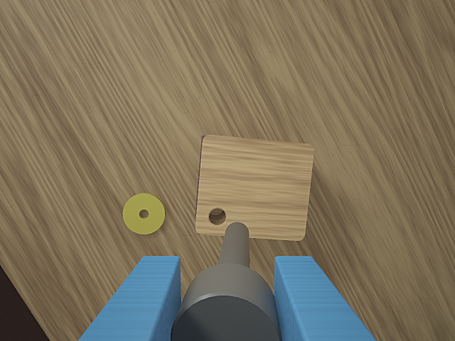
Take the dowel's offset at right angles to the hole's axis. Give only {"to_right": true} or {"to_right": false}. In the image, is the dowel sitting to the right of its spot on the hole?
{"to_right": true}
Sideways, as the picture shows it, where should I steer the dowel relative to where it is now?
Further left
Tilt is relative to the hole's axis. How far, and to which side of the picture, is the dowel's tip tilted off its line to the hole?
8° to the right
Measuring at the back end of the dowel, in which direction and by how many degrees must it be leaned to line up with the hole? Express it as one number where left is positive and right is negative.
-8°
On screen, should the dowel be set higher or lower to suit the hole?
lower
